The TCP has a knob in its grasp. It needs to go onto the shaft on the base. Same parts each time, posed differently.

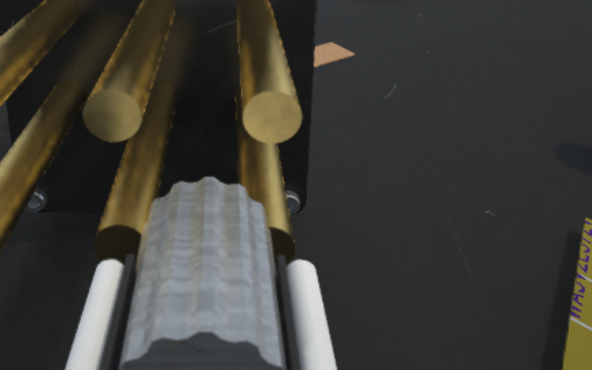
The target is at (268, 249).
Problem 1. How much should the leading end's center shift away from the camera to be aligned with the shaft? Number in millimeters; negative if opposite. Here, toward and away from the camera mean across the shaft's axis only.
4.1
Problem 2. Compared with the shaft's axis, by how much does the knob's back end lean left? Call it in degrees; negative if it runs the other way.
-1
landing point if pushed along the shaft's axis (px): (207, 229)
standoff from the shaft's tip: 0.3 mm

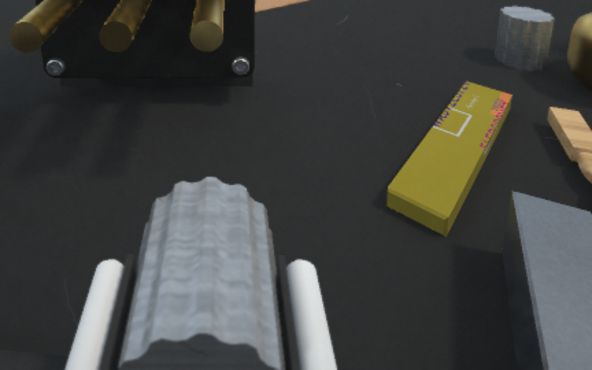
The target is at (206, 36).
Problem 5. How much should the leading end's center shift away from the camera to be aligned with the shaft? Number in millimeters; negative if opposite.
-11.3
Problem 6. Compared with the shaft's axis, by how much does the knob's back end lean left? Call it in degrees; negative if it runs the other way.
0
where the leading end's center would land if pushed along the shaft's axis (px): (215, 75)
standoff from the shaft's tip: 51.3 mm

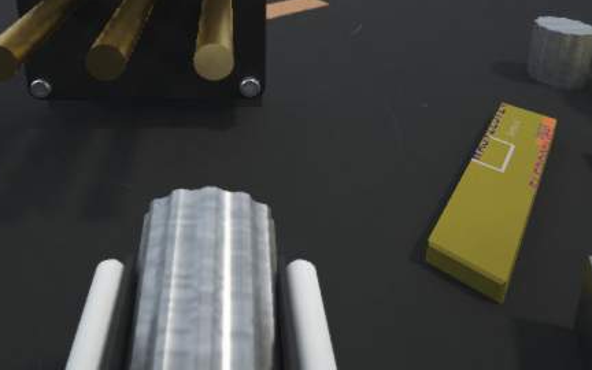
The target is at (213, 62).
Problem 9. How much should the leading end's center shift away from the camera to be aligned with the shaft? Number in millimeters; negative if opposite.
-10.7
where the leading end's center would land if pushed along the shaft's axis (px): (214, 105)
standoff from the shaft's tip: 32.7 mm

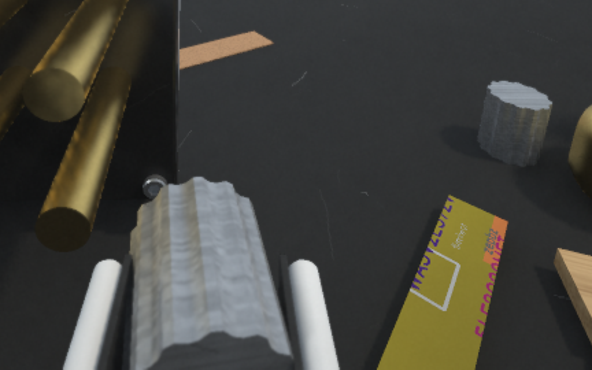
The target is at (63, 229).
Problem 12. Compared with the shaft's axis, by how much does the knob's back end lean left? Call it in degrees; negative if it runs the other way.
-5
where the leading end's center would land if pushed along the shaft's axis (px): (195, 225)
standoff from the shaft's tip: 1.0 mm

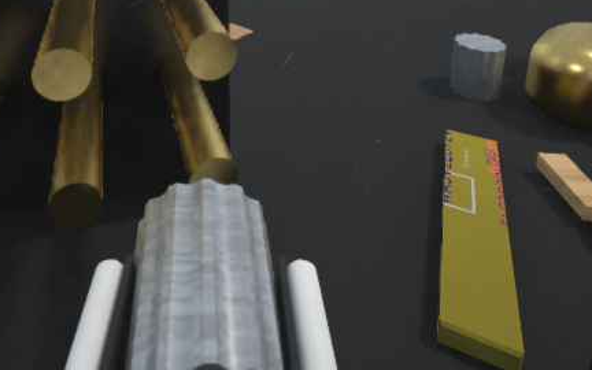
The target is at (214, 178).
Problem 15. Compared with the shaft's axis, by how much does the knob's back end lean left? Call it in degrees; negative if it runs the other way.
13
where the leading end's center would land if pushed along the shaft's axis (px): (191, 184)
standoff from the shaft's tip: 9.6 mm
